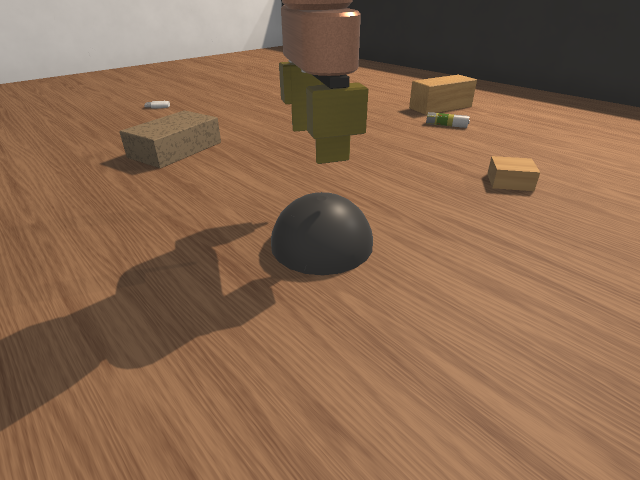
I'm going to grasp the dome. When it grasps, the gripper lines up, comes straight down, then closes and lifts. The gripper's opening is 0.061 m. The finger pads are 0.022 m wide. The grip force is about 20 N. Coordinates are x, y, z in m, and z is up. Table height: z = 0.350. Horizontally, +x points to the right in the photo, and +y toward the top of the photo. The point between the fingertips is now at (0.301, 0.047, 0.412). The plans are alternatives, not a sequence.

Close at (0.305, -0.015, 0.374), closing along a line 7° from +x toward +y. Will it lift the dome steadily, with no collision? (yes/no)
no

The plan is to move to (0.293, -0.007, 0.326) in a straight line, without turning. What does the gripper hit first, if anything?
The dome

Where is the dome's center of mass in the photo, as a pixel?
(321, 227)

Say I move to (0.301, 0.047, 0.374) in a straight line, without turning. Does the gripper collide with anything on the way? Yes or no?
Yes
